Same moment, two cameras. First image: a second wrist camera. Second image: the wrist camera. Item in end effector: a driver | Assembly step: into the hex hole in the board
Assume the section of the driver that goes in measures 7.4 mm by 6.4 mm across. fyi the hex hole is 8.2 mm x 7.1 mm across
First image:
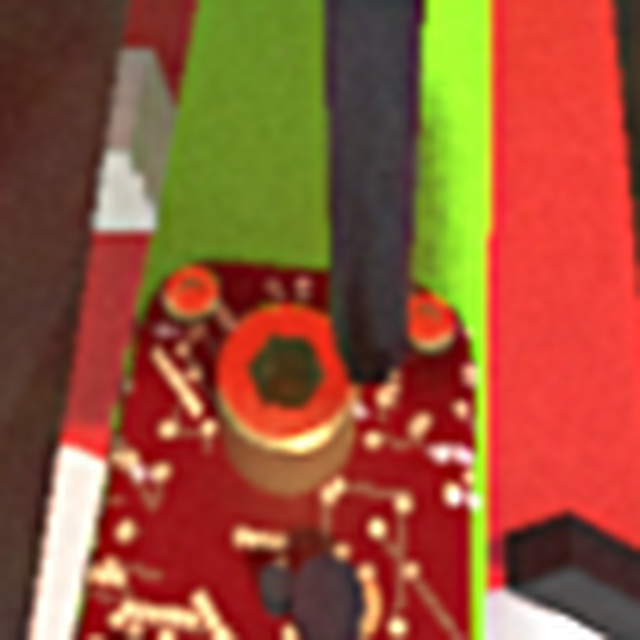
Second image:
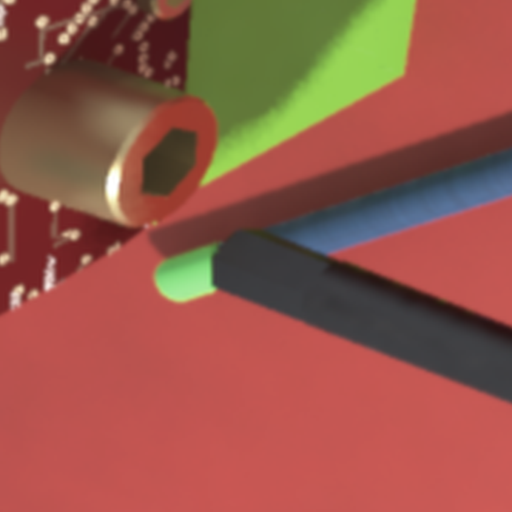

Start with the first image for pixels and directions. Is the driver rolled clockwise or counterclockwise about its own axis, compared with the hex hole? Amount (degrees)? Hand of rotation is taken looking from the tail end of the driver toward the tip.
3° counterclockwise

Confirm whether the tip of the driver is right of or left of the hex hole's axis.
Right

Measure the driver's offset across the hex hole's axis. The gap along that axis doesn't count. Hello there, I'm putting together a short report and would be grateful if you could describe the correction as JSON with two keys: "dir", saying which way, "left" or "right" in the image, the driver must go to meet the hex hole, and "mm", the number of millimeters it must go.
{"dir": "left", "mm": 8.1}

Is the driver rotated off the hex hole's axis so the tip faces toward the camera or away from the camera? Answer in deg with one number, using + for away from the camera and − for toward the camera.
5

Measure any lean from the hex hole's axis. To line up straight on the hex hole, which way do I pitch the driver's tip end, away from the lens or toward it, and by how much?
Toward the lens, 5°

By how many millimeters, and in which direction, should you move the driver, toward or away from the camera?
1.3 mm away from the camera

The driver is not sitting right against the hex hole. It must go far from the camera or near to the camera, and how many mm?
Far from the camera, by 1.3 mm.

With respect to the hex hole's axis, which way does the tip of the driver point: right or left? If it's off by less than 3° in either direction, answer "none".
none

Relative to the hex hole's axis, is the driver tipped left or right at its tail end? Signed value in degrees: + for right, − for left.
-1
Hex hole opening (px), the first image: [286, 371]
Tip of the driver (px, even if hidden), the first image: [369, 351]
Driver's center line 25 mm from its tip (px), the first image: [371, 228]
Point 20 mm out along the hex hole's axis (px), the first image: [282, 261]
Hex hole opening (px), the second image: [170, 162]
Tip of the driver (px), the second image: [232, 256]
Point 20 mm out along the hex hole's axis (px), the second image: [377, 232]
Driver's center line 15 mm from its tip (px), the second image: [374, 311]
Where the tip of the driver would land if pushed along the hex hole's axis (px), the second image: [161, 233]
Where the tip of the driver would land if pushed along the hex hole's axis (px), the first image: [368, 386]

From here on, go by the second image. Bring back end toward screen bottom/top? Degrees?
Toward screen top, 3°

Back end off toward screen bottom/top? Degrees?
Toward screen bottom, 3°

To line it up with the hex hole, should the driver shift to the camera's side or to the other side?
the camera's side

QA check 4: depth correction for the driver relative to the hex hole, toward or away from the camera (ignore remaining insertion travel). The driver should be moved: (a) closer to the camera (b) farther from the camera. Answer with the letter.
a
